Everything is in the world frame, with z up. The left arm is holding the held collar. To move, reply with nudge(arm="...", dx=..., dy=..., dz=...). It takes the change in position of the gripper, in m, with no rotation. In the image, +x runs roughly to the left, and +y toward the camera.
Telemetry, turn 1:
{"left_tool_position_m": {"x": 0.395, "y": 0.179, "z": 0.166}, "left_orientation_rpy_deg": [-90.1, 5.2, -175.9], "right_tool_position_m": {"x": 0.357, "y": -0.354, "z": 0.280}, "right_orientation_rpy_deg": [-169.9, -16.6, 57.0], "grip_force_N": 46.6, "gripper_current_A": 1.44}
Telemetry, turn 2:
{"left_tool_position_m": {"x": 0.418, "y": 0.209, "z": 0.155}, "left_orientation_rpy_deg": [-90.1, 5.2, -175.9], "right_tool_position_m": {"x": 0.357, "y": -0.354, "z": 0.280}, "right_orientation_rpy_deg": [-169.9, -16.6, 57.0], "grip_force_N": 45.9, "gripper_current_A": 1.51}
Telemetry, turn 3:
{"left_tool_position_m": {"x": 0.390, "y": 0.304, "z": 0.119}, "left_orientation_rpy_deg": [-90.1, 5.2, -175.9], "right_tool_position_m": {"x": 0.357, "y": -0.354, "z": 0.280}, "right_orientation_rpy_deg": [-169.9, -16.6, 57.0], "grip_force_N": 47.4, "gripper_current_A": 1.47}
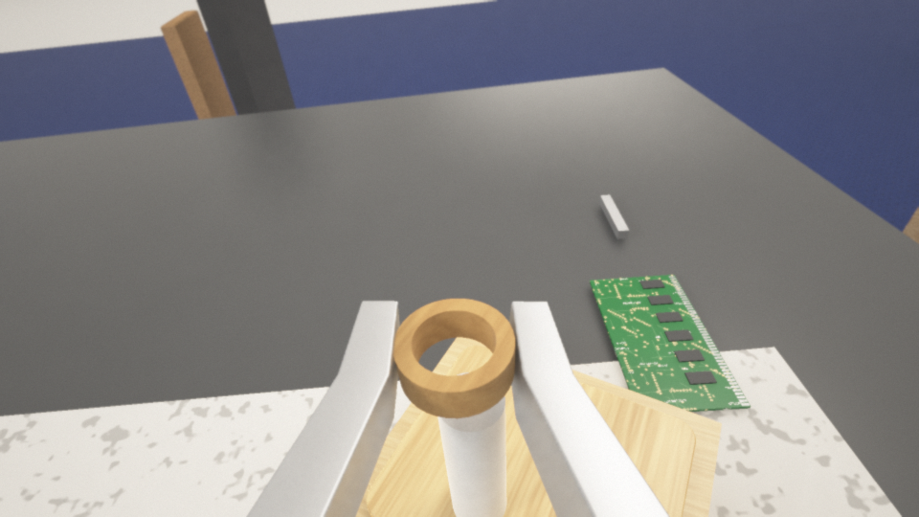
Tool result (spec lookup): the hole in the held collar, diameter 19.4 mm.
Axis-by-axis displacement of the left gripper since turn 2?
{"x": -0.028, "y": 0.095, "z": -0.036}
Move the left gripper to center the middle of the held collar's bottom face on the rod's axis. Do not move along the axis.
nudge(arm="left", dx=-0.002, dy=-0.003, dz=0.000)
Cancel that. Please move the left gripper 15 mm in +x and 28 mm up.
nudge(arm="left", dx=0.015, dy=0.000, dz=0.028)
